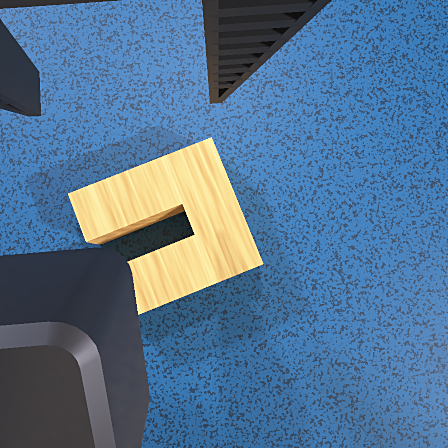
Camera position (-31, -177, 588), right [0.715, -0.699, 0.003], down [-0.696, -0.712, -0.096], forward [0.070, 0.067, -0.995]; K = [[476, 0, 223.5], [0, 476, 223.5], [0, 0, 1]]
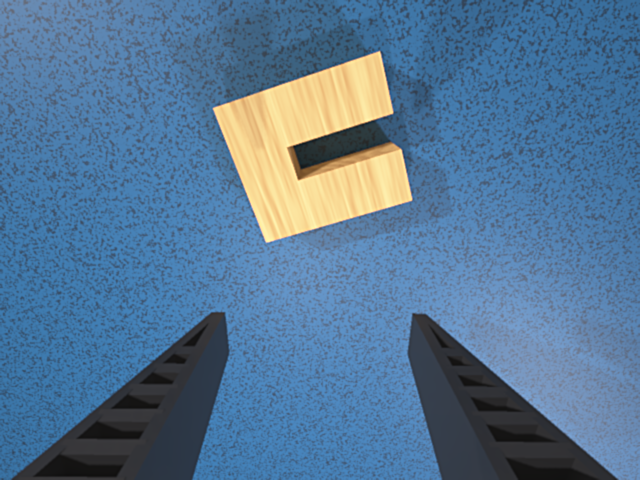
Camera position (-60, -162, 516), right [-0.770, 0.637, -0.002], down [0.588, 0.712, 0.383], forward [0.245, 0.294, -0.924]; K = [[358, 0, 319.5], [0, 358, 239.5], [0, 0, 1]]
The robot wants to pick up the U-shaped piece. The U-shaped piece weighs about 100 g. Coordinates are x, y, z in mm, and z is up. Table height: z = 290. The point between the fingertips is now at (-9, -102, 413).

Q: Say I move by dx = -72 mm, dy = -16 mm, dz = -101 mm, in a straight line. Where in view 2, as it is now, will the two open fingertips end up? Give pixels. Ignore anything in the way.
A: (343, 130) and (459, 131)

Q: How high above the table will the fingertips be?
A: 22 mm

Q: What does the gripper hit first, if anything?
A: The U-shaped piece

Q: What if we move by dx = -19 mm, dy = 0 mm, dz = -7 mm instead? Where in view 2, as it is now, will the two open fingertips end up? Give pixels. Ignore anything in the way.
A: (270, 292) and (450, 294)

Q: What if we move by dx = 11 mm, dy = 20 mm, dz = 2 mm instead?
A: (243, 384) and (416, 385)

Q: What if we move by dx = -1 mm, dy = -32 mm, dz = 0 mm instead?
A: (159, 268) and (356, 269)

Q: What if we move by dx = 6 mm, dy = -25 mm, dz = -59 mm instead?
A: (211, 231) and (342, 232)

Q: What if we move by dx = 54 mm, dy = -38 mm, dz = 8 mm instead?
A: (27, 360) and (218, 362)

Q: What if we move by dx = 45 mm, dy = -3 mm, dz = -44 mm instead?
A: (180, 321) and (310, 322)

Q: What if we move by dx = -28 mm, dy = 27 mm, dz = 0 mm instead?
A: (337, 341) and (517, 342)

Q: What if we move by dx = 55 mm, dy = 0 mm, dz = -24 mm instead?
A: (153, 364) and (295, 365)
